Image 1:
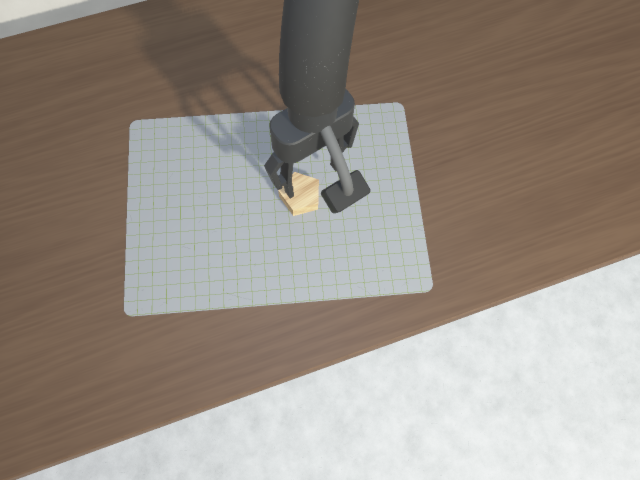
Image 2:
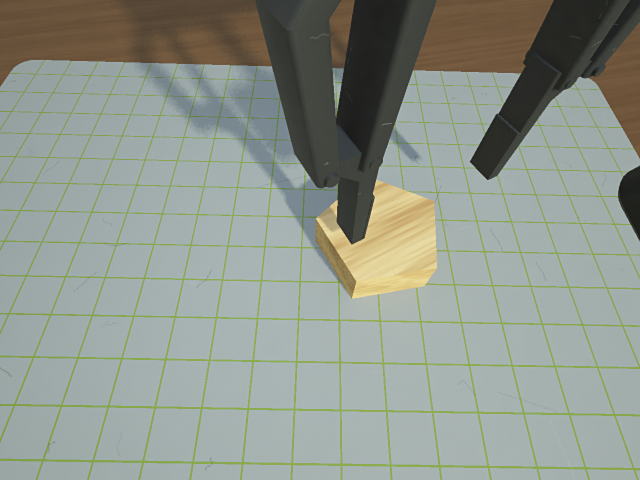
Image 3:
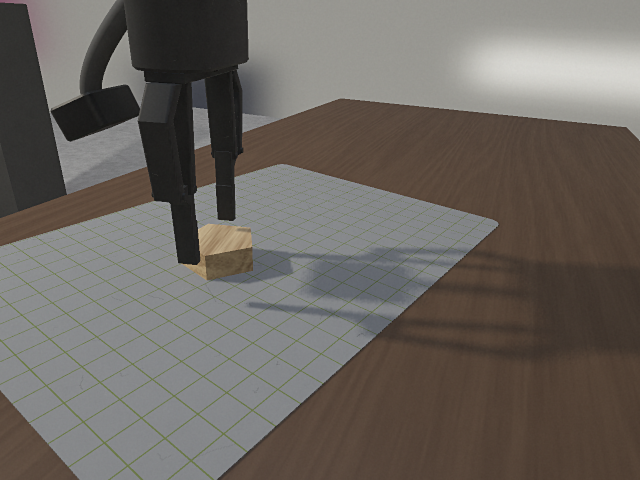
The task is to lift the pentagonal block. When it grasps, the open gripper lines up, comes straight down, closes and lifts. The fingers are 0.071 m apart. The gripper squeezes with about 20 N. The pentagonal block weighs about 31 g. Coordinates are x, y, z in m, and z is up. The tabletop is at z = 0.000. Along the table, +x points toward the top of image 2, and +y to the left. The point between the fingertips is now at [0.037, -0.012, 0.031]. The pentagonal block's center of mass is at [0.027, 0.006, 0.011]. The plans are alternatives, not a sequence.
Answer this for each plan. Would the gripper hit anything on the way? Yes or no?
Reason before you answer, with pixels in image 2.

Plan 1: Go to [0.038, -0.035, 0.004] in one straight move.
Path of the gripper's tip: [420, 197] to [450, 226]
Height above the table: 0.031 m to 0.004 m
After 0.013 m, a finger hits the pentagonal block at [380, 248].
Answer: Yes

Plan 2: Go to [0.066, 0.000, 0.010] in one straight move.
Path of the gripper's tip: [420, 197] to [382, 177]
Height above the table: 0.031 m to 0.010 m
After 0.017 m, a finger hits the pentagonal block at [348, 223].
Answer: Yes

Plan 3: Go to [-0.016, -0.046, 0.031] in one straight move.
Path of the gripper's tip: [420, 197] to [522, 305]
Height above the table: 0.031 m to 0.031 m
Nothing is in the way.
Answer: No
